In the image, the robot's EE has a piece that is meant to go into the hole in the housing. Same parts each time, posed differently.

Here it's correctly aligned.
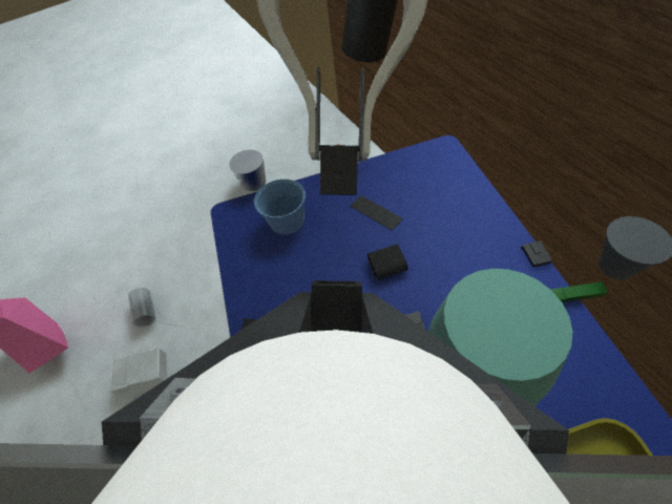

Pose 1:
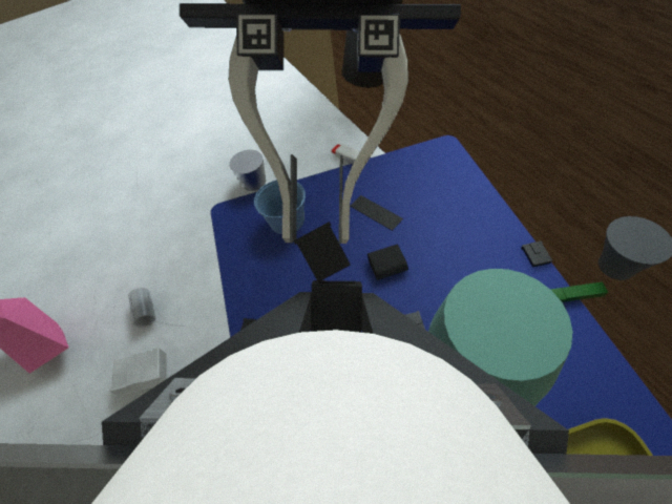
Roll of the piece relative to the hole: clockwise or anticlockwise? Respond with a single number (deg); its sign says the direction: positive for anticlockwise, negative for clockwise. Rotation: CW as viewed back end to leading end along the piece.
-1
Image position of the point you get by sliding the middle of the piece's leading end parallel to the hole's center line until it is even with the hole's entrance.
(334, 284)

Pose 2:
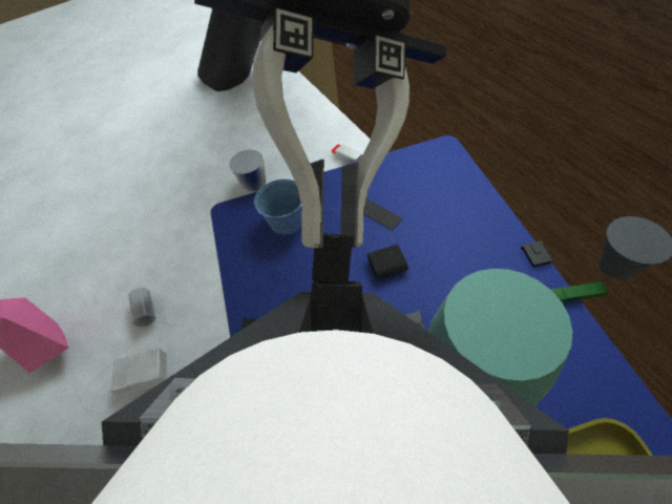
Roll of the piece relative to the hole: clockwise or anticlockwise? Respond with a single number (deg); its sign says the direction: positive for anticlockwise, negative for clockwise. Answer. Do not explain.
-4
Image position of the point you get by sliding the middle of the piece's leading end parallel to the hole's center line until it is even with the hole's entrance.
(330, 283)

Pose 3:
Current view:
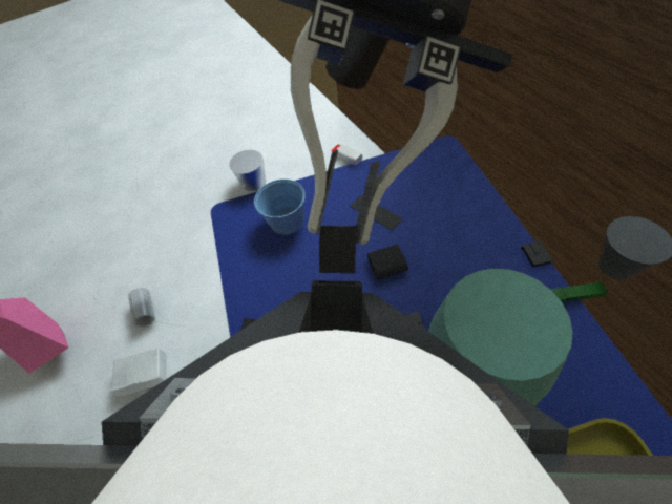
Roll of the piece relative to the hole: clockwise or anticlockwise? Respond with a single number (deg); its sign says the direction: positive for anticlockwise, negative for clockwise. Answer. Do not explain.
0
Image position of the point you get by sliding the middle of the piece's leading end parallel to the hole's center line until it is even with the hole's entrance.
(336, 282)

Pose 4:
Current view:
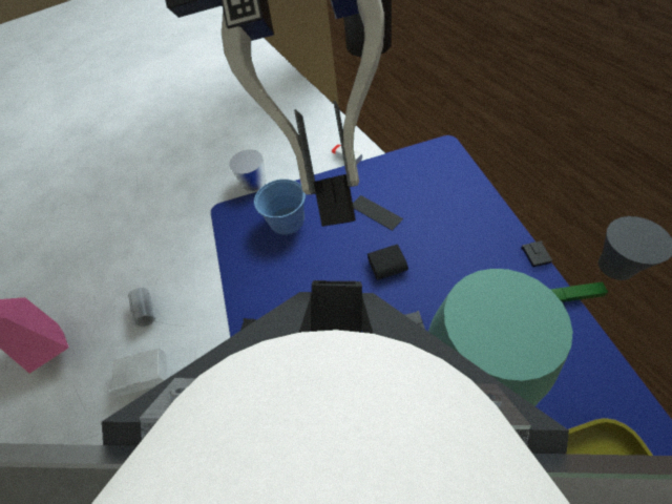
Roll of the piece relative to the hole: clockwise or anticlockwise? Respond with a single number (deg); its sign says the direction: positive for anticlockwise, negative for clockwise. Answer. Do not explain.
-32
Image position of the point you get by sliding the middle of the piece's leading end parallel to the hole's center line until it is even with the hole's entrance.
(337, 280)

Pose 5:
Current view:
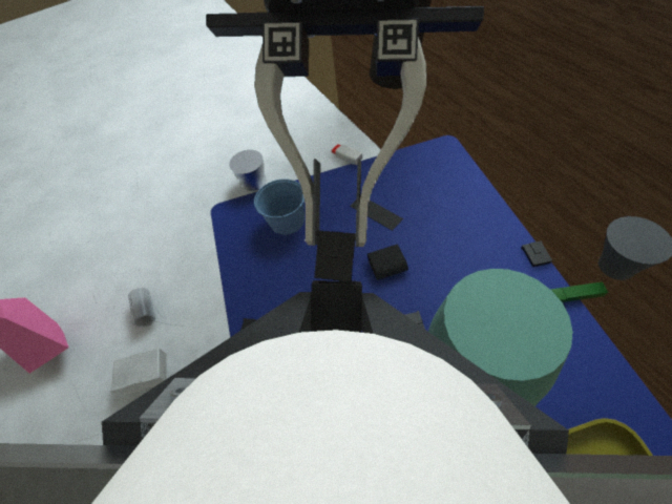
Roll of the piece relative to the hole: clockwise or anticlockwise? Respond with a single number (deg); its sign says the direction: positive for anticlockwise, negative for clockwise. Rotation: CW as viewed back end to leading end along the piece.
-5
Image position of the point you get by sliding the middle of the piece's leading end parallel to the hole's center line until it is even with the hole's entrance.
(332, 284)
